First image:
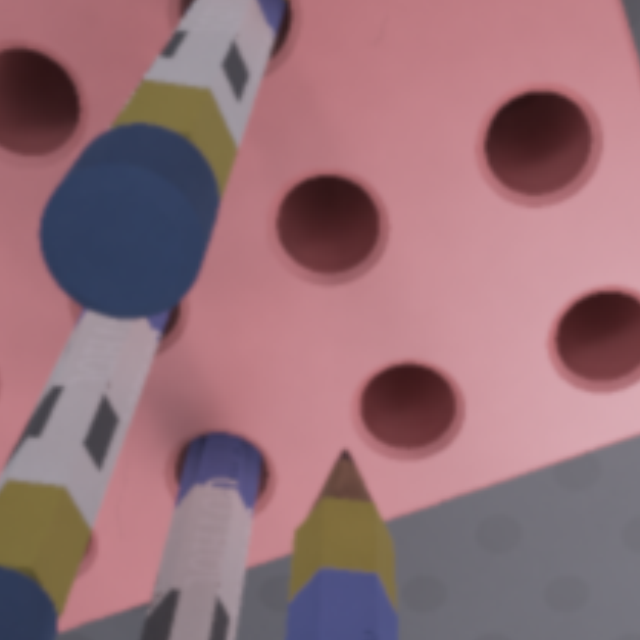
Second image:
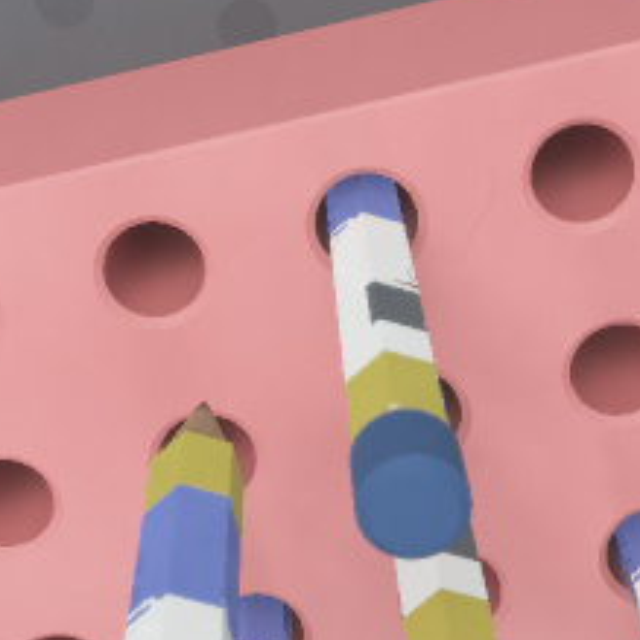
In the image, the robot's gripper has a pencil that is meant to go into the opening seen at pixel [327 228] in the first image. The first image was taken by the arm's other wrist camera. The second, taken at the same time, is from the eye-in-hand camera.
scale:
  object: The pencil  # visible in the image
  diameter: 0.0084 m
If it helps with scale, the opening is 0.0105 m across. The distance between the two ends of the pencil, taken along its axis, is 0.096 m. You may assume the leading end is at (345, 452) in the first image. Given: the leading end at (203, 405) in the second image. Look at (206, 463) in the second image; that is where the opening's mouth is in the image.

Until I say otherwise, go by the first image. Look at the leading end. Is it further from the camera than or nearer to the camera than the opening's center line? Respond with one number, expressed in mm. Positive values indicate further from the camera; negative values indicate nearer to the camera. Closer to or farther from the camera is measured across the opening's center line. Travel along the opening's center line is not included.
15.1
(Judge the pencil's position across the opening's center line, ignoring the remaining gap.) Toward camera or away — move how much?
15.1 mm toward the camera.
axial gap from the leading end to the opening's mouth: 18.7 mm
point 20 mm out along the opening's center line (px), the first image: (321, 306)
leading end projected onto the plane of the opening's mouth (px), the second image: (208, 329)
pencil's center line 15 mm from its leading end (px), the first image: (343, 542)
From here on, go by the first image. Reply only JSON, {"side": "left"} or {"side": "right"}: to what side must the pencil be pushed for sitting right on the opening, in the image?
{"side": "left"}
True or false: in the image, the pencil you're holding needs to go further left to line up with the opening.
True
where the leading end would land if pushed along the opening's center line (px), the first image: (348, 365)
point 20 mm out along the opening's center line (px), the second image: (201, 556)
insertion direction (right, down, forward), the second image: [-0.01, -0.34, 0.94]
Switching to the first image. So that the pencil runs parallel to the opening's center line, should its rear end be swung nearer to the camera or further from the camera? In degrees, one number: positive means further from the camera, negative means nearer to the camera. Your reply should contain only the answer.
0
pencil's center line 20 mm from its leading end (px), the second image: (194, 504)
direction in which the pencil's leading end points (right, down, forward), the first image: [-0.01, -0.47, 0.88]
